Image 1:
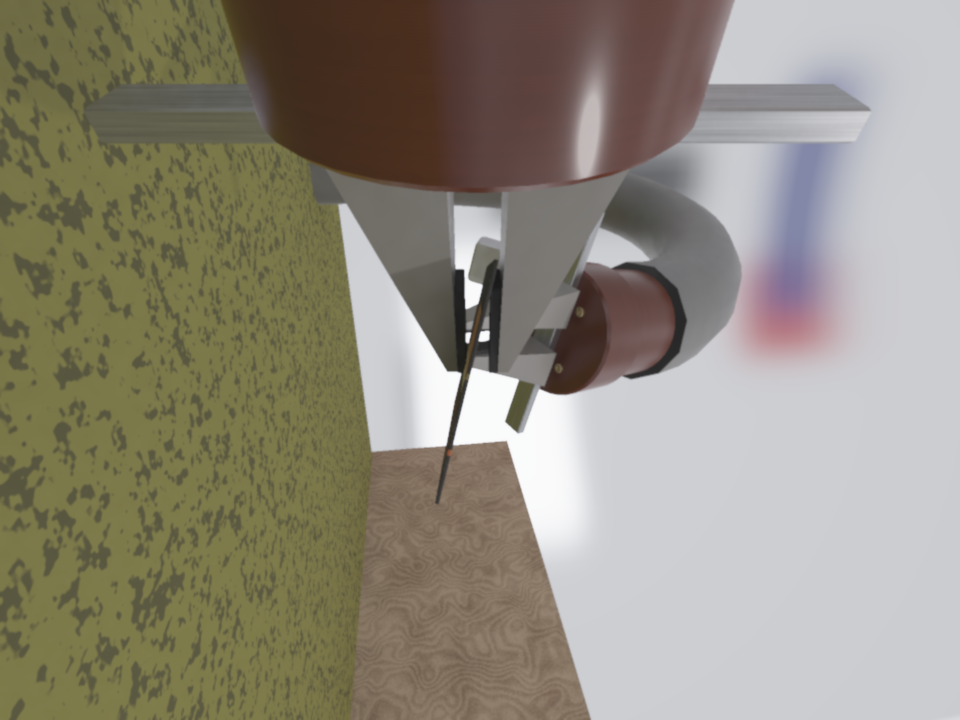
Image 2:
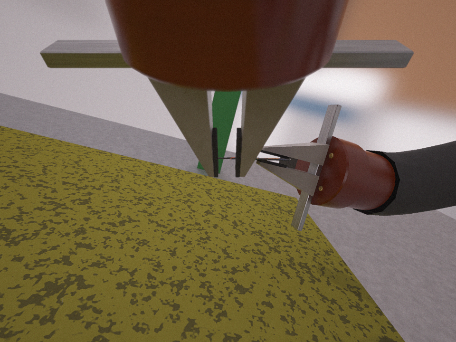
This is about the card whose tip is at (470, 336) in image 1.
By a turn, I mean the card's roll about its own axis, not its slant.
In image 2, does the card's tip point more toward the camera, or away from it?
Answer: Toward

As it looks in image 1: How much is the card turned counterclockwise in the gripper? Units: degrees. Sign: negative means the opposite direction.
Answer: -14

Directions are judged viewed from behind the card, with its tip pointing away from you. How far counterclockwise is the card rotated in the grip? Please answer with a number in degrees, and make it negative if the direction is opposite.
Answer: -14
